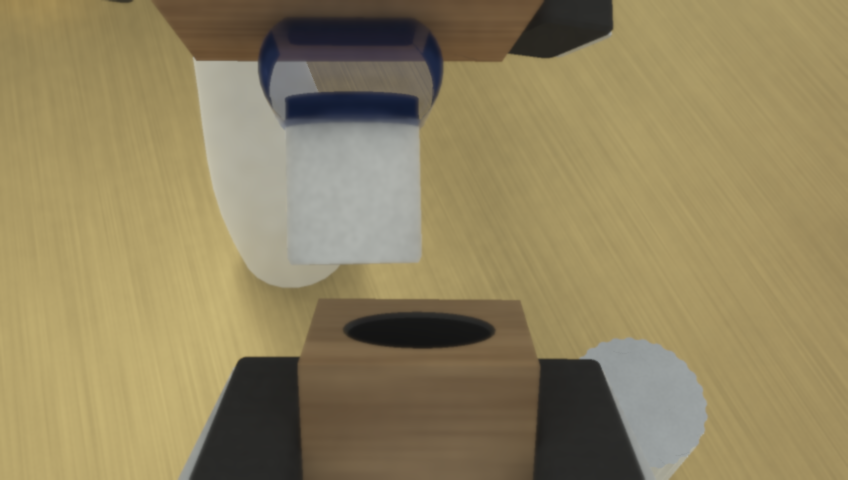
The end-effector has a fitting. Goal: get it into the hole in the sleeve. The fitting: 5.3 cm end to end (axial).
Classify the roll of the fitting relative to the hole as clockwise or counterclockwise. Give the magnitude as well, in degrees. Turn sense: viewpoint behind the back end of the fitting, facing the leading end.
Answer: 5 degrees counterclockwise

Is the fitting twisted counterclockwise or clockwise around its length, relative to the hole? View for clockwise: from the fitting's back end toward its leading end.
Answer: counterclockwise

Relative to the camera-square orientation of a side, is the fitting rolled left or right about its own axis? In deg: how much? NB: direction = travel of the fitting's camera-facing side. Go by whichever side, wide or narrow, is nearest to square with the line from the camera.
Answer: 0 degrees

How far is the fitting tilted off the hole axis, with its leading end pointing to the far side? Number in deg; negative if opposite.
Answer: -21

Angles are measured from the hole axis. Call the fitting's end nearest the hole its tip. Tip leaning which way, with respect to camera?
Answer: Toward the camera.

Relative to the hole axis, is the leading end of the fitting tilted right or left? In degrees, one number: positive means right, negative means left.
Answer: 1

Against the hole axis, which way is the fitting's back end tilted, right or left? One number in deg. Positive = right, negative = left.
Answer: -1

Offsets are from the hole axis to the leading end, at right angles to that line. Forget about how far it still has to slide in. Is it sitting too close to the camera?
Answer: Yes

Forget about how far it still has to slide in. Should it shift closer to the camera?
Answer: No

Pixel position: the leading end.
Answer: [355, 263]

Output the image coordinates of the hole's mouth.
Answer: [419, 329]

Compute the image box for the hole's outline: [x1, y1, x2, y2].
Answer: [347, 313, 490, 346]

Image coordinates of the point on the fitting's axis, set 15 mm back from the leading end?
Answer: [352, 114]

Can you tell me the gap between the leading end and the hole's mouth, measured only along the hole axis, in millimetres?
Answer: 8.2

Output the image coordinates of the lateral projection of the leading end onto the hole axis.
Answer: [419, 256]

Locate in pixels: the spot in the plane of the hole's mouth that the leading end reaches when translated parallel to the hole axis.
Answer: [356, 338]
